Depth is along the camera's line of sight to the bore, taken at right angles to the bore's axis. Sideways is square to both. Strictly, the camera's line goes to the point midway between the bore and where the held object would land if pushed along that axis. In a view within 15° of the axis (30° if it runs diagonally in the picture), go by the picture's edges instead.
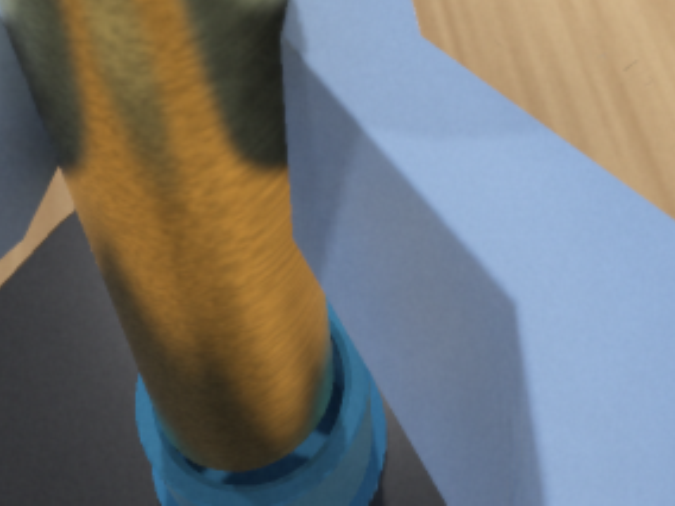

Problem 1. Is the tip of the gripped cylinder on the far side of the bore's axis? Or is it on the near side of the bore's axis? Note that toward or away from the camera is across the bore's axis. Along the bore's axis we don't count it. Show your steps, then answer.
Tip at x=245, y=380, bore at x=252, y=382
Gap along the axis ≈ 3.4 mm
Pushed straight in, it lands at x=248, y=390
Its miss has a component of 5.1 px to the near side
Scale that way ≈ 7.91 px/mm
Offset = 5.1 / 7.91 = 0.6 mm
Answer: near side
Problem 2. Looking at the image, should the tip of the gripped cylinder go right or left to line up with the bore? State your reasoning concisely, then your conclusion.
Tip at x=245, y=380, bore at x=252, y=382
Gap along the axis ≈ 3.4 mm
Pushed straight in, it lands at x=248, y=390
Its miss has a component of 6.0 px left
Scale that way ≈ 8.23 px/mm
Offset = 6.0 / 8.23 = 0.7 mm
Answer: right
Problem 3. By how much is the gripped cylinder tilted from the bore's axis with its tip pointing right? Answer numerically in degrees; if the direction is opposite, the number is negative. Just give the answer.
-2
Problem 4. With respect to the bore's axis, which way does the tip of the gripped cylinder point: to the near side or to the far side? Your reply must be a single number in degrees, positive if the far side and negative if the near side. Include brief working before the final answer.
If it were straight, the gripped cylinder would be seen about 20° from end-on
It's seen about 26° from end-on
Its tail end leans 26 - 20 = 6° to the far side, so its tip points to the near side
Answer: -6
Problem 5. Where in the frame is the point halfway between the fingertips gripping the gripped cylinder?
x=187, y=29
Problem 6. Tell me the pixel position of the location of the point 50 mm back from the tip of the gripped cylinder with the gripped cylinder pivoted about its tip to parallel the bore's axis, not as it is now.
x=179, y=187
